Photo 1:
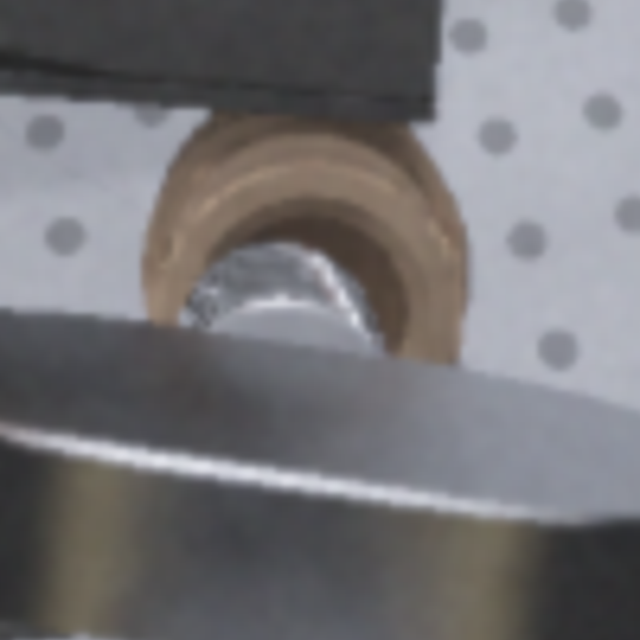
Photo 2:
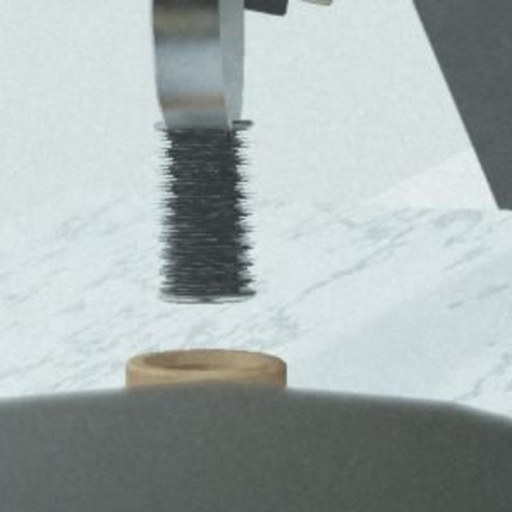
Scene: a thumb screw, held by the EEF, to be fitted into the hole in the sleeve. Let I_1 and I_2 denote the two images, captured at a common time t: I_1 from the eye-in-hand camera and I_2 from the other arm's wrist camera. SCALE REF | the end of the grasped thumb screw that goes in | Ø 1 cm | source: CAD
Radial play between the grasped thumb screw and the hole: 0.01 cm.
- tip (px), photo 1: (274, 341)
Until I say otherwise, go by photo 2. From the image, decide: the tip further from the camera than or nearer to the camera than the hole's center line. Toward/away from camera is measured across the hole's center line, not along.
nearer
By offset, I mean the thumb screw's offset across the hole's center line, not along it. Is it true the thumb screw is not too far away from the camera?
Yes
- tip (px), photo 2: (207, 299)
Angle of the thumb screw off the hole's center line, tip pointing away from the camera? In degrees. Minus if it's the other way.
-1
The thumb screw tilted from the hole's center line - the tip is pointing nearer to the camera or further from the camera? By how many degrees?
nearer, 1 degree
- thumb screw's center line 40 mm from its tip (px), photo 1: (296, 568)
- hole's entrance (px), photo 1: (310, 317)
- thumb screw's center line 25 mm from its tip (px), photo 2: (201, 33)
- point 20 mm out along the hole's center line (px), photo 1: (319, 406)
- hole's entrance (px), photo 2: (206, 360)
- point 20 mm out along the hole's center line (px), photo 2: (206, 155)
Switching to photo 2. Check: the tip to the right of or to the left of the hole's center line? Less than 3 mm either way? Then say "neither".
neither
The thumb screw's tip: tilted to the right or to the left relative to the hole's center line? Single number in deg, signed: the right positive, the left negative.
1
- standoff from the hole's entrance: 6 mm
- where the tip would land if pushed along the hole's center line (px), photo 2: (207, 363)
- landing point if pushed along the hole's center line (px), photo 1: (274, 316)
